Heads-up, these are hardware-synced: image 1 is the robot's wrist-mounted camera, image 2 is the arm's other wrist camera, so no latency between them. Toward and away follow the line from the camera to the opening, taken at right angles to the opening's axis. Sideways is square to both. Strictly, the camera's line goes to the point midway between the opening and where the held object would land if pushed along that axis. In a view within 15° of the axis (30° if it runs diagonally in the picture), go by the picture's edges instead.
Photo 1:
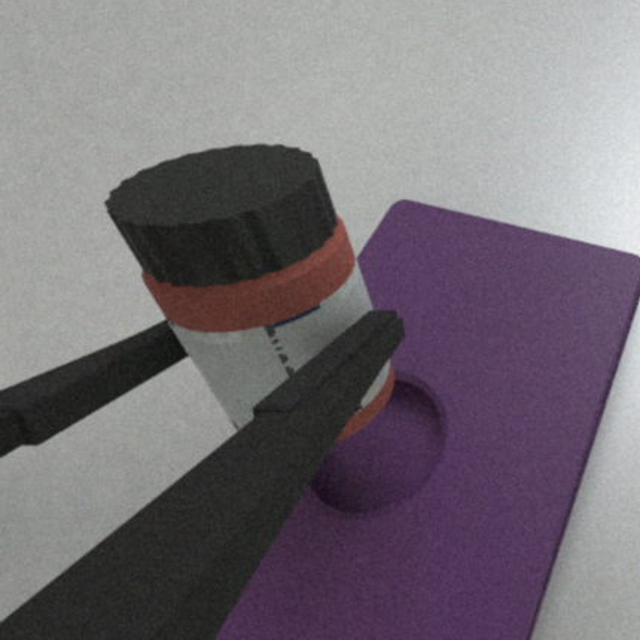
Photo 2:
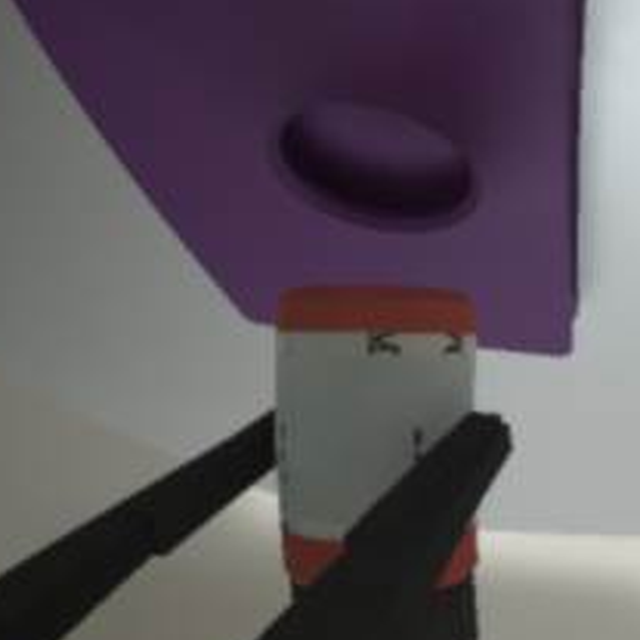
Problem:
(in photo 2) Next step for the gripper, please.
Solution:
Swing the held container's back end 11.9 degrees left and 18.3 degrees closer to the camera, pivoting on its leading end. Move the held container 0.63 cm left. Then slide it straight in.

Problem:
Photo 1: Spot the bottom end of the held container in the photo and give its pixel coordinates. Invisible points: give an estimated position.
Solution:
[321, 400]

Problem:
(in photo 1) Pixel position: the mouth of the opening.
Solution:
[371, 440]

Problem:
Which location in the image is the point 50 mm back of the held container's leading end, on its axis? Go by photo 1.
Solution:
[237, 218]

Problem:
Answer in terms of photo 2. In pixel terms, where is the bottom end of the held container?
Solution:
[377, 291]

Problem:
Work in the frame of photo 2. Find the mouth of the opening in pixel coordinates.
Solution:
[371, 175]

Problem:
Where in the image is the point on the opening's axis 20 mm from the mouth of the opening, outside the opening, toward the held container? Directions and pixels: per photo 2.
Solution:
[341, 280]

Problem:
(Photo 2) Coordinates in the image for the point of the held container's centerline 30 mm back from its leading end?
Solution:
[376, 477]

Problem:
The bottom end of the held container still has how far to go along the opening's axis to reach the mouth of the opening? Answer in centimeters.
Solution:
2.02 cm

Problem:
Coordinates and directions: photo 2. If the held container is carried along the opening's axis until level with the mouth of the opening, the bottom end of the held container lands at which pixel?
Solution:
[404, 185]

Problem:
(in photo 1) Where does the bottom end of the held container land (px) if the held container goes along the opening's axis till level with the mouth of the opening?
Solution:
[356, 426]

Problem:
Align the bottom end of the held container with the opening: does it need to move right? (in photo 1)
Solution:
yes

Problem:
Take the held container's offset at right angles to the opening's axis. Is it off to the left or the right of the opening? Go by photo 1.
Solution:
left
